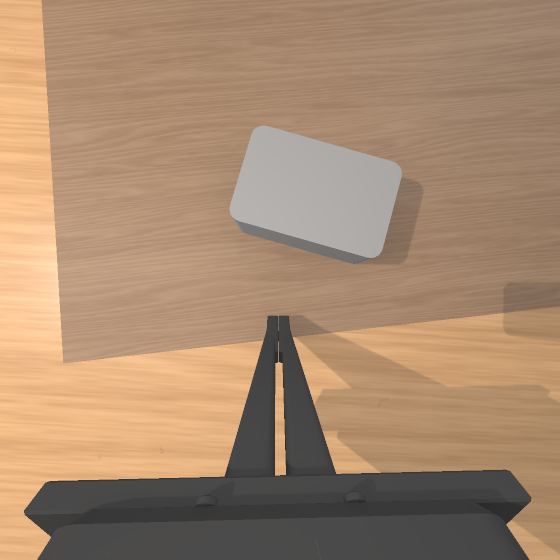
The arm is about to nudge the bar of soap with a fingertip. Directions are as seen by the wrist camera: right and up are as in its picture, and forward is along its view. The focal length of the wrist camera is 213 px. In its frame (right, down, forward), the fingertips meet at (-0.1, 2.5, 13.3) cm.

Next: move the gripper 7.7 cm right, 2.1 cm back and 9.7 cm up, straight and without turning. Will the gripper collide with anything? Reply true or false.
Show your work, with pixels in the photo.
Path of the gripper's tip: (278, 320) to (424, 143)
Height above the table: 0.7 cm to 3.4 cm
After 4.9 cm, a finger hits the bar of soap at (340, 252).
Answer: true
